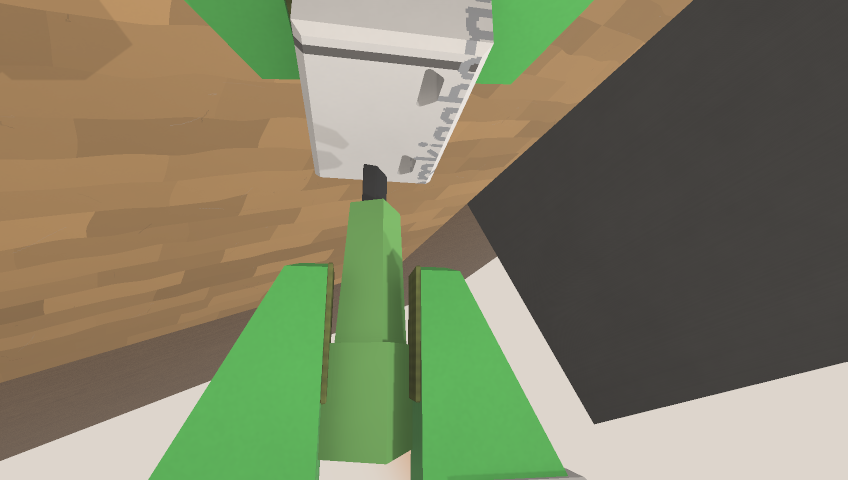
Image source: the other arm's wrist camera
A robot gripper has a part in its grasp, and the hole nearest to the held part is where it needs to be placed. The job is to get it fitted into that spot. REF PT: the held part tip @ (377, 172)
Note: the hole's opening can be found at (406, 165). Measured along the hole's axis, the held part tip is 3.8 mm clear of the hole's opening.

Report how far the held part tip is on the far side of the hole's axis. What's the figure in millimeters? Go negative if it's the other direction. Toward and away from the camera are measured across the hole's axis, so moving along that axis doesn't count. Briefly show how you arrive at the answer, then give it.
Tip at (377, 172), hole at (406, 165)
Gap along the axis ≈ 3.8 mm
Pushed straight in, it lands at (377, 152)
Its miss has a component of 12.6 px to the near side
Scale that way ≈ 2.41 px/mm
Offset = 12.6 / 2.41 = 5.2 mm
So: -5.2
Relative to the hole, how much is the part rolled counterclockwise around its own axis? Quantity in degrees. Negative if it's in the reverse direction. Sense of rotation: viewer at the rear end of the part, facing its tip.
26
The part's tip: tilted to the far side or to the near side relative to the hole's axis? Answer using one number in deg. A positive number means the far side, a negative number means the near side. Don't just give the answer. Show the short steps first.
If it were straight, the part would be seen about 66° from end-on
It's seen about 66° from end-on
Its rear end leans 66 - 66 = 0°
So: 0
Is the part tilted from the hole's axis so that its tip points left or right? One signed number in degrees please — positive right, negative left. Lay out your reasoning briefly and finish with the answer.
Tip at (377, 172)
30 mm back along its center line: (372, 347)
If it were straight, that would be at (372, 347)
The difference has a component of 0.0 px left
At about 6.37 px/mm, that's 0.0 / 6.37 = 0.0 mm
Its rear end leans asin(0.0 / 30) = 0° that way
So: 0
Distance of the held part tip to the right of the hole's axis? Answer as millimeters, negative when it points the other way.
-5.4
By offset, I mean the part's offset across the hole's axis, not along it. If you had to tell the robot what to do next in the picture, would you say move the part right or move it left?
I'd say move it right.
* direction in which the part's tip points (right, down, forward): [0.00, -0.96, 0.27]
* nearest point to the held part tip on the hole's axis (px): (406, 184)
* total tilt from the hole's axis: 0°
